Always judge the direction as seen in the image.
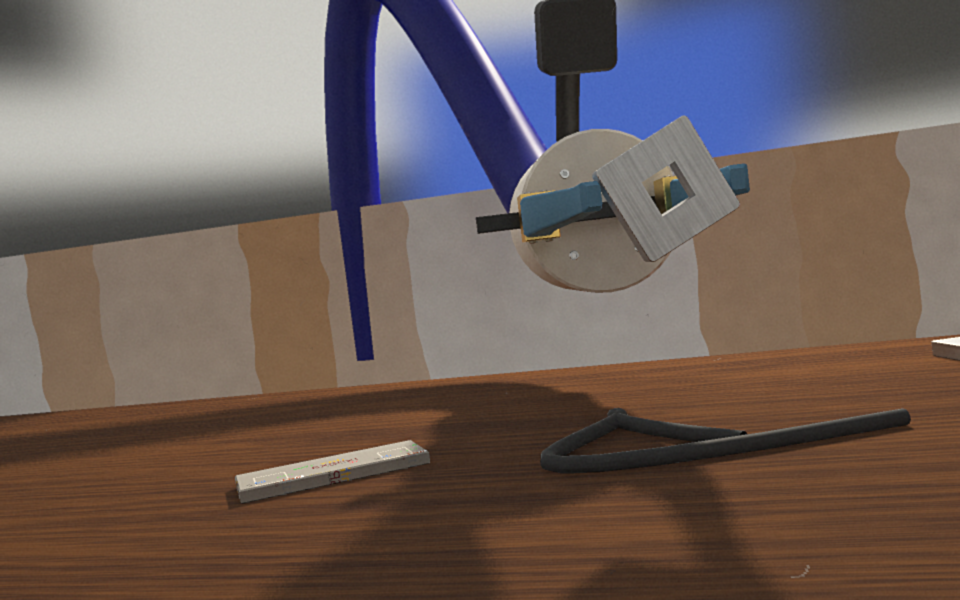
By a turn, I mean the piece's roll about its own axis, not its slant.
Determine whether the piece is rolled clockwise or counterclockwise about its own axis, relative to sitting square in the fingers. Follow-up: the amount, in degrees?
counterclockwise, 25.6°
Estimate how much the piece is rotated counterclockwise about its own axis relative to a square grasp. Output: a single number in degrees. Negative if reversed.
25.6
